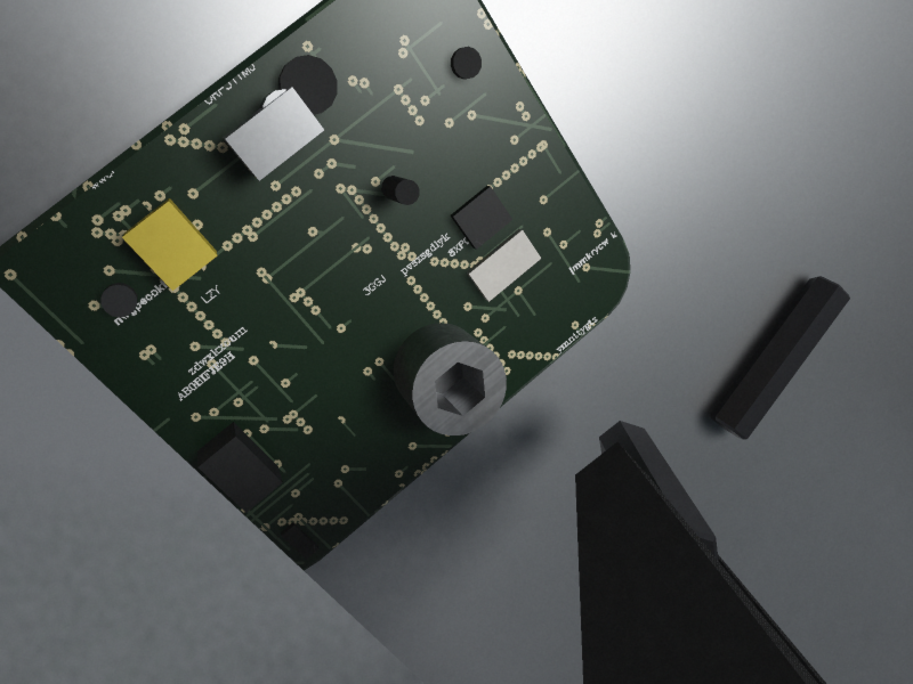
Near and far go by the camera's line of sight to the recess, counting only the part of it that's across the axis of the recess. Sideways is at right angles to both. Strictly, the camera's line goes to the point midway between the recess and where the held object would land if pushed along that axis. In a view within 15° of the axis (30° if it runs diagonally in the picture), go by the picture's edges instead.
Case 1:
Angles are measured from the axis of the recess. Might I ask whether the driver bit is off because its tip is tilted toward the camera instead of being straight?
No
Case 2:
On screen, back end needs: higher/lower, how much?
Higher, 12°
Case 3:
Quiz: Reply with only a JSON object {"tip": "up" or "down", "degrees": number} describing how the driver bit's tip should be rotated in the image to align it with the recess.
{"tip": "down", "degrees": 12}
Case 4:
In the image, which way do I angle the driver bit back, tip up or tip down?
Tip down
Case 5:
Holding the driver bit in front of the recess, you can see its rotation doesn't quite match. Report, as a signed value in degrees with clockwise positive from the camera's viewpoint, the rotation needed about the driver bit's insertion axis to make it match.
+5 degrees
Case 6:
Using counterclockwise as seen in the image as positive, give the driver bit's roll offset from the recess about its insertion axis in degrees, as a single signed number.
5
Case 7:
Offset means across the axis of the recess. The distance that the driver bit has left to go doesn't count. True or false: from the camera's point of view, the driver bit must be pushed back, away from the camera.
False
